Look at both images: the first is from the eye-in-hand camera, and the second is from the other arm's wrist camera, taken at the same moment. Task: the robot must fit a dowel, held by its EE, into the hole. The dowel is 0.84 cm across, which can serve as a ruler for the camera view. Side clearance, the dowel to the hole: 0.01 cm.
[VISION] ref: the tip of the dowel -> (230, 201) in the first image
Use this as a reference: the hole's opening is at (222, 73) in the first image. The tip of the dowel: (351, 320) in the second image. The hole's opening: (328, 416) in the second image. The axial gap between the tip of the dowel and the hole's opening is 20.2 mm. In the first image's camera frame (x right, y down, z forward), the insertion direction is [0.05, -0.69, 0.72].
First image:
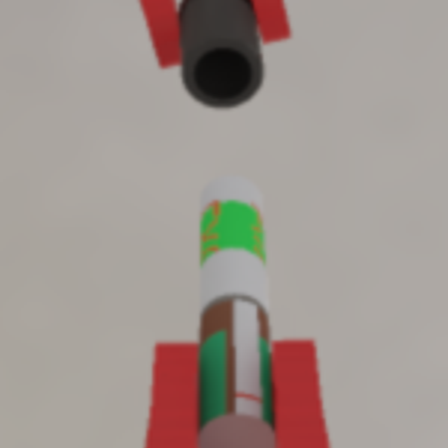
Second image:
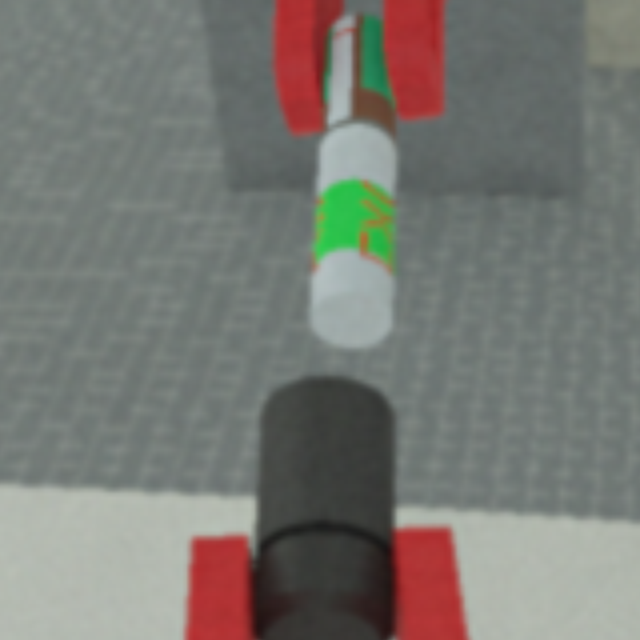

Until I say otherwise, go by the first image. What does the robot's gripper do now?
Move the dowel 9 mm towards the camera. Then slide it straight in.
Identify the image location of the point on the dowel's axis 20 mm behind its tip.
(233, 290)
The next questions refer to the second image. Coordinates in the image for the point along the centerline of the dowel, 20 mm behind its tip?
(356, 188)
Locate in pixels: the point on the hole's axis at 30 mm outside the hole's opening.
(331, 189)
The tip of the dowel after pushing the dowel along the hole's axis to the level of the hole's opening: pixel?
(349, 477)
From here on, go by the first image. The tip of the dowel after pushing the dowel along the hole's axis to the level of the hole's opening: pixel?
(224, 128)
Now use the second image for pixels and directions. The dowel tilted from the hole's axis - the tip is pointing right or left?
Left
